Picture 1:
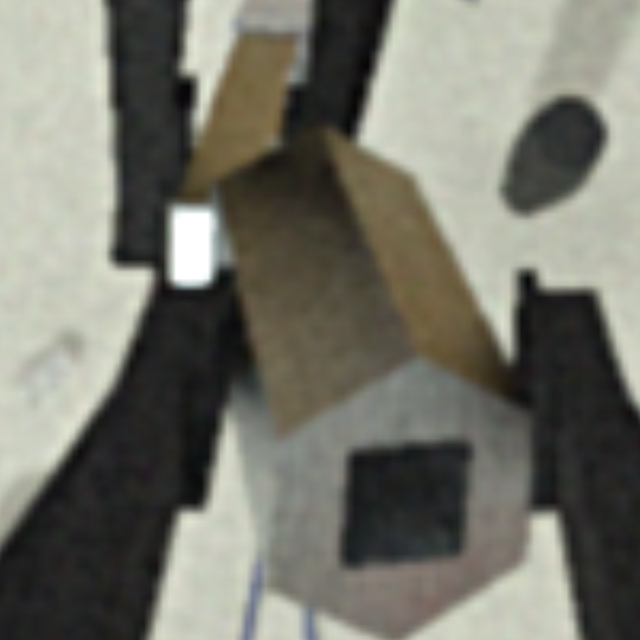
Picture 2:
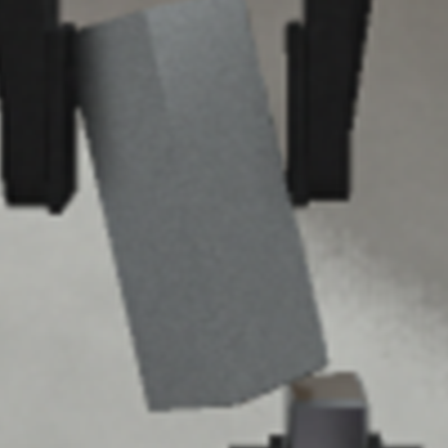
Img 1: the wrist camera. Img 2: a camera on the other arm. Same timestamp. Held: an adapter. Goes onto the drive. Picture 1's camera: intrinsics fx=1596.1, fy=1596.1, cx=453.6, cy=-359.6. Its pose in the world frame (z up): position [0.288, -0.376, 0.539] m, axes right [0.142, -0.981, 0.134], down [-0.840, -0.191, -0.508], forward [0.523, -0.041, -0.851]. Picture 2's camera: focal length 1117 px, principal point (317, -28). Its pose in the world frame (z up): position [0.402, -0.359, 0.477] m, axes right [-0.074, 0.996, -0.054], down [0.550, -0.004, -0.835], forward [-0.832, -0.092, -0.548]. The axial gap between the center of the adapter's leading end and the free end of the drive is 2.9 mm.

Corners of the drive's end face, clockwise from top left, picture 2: (289, 374), (355, 372), (362, 398), (293, 400)

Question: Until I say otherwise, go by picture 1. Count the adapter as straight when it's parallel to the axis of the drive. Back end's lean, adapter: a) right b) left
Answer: a

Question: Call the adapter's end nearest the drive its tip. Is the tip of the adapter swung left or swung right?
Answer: It's swung left.
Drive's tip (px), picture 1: (214, 252)
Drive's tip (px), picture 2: (325, 385)
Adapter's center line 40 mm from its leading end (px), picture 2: (163, 38)
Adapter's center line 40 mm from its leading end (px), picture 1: (397, 478)
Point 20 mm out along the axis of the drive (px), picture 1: (189, 341)

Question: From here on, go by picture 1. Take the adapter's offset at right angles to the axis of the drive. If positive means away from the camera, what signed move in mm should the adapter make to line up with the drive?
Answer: +5.1 mm

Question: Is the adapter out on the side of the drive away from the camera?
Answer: No
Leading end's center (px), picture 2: (241, 375)
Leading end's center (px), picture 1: (309, 232)
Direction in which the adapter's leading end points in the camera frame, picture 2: [0.24, 0.97, -0.06]
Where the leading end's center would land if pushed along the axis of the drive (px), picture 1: (311, 221)
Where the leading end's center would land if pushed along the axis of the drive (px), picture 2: (241, 400)

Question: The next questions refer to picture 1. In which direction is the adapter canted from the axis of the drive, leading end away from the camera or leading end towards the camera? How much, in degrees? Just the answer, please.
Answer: Towards, 3 deg

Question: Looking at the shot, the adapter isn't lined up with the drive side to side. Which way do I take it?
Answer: Left

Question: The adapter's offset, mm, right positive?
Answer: 9.2 mm
